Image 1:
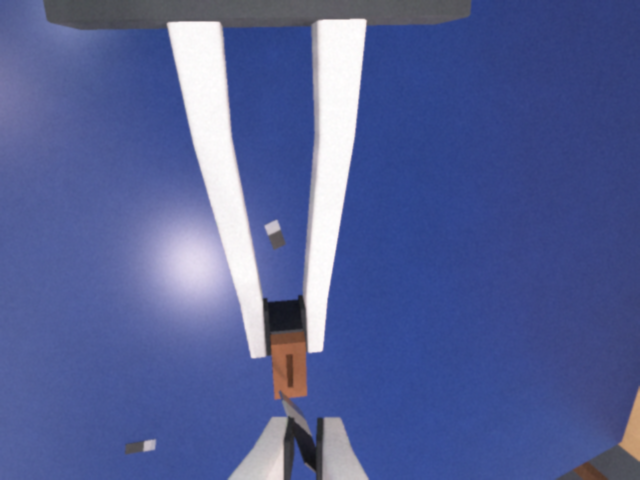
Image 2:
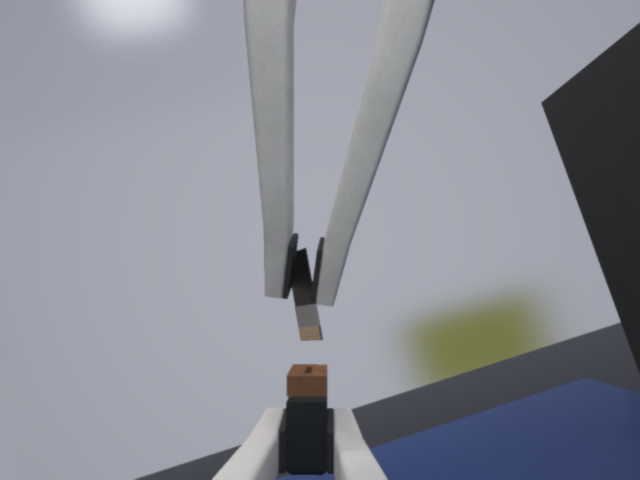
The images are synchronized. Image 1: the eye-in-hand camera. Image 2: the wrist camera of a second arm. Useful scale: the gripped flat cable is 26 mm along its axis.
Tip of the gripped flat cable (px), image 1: [290, 401]
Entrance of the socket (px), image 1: [289, 371]
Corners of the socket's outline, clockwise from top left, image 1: [286, 355], [291, 354], [293, 387], [287, 387]
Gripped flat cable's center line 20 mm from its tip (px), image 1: [310, 455]
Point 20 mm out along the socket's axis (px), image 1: [296, 423]
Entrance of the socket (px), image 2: [308, 369]
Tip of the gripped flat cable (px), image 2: [311, 340]
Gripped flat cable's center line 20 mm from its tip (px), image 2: [299, 270]
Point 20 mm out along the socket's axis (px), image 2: [308, 295]
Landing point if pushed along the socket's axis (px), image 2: [311, 367]
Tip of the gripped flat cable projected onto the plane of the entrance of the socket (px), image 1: [288, 383]

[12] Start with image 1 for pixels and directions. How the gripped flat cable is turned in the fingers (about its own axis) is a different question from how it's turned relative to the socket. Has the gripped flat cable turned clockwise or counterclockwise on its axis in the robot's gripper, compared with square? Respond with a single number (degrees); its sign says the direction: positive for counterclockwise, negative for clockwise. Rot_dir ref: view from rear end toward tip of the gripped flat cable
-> 32

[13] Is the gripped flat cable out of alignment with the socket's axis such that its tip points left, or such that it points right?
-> Left

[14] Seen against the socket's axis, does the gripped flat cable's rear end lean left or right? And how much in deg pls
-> Right, 10°

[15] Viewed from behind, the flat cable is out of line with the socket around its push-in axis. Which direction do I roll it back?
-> Clockwise

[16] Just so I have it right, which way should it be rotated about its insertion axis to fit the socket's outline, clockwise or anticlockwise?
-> Clockwise

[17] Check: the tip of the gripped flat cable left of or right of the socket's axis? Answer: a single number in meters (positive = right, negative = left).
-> -0.001

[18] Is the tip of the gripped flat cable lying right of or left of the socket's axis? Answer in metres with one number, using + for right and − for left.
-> -0.001

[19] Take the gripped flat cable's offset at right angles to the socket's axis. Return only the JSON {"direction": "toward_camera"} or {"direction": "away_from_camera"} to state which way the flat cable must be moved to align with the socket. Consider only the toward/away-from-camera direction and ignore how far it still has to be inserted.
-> {"direction": "toward_camera"}

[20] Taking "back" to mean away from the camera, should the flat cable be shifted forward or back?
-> forward
